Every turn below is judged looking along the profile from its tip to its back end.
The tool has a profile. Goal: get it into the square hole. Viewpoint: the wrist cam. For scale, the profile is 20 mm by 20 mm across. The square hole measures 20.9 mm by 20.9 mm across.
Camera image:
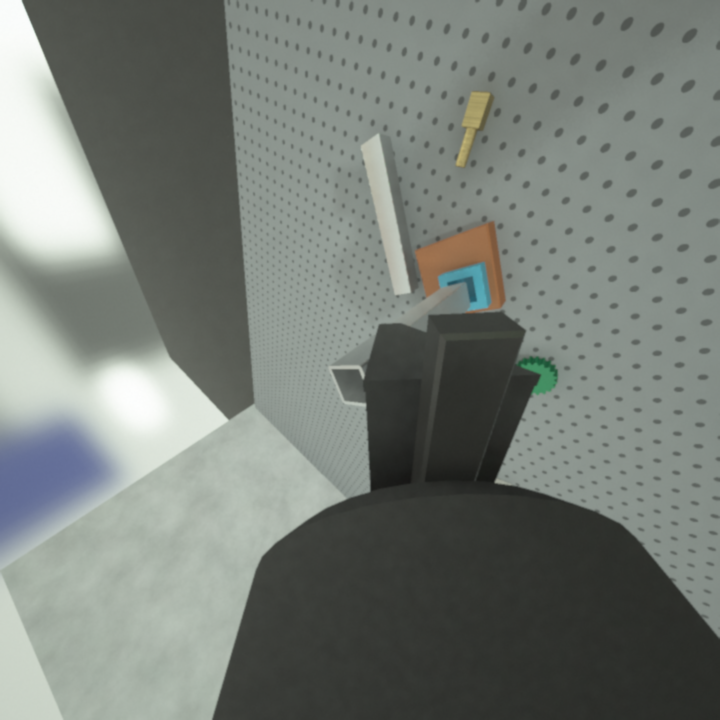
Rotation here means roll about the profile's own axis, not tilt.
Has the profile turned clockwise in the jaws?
Yes

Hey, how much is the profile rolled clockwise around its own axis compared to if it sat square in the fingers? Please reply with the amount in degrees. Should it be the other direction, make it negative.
20
